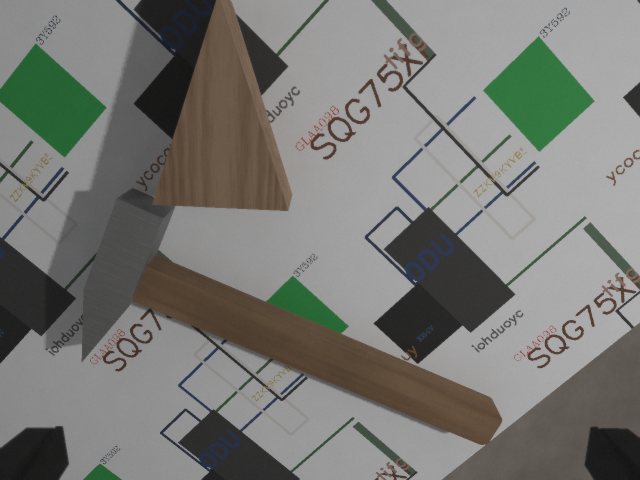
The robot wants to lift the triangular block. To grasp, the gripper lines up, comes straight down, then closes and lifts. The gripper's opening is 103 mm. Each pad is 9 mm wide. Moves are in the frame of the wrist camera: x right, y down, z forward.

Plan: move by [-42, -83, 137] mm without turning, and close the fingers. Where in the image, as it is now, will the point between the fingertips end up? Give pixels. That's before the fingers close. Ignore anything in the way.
[226, 145]

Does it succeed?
Yes

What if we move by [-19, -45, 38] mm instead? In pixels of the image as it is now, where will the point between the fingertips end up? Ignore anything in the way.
[252, 222]
